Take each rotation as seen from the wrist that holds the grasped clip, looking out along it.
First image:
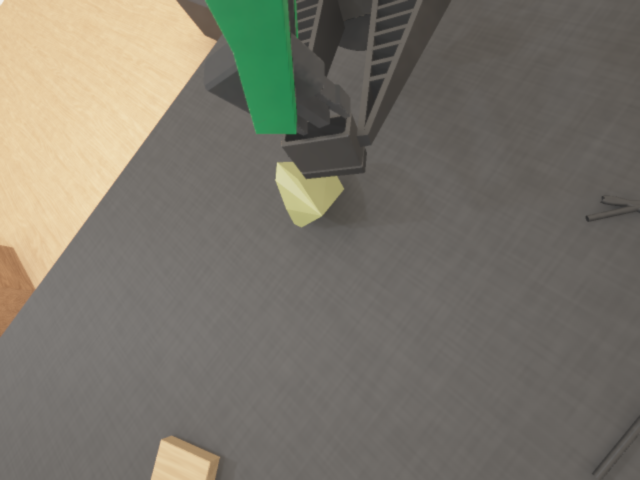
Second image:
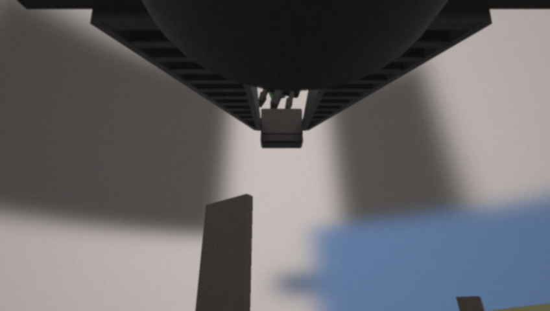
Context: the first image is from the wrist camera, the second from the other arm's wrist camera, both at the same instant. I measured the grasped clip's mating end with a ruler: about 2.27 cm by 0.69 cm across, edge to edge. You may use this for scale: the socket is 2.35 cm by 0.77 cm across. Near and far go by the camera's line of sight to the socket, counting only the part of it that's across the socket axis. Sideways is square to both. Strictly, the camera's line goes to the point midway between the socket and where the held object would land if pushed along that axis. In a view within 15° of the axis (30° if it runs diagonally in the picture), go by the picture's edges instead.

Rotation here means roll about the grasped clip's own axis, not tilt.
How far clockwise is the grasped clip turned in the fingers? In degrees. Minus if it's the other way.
10
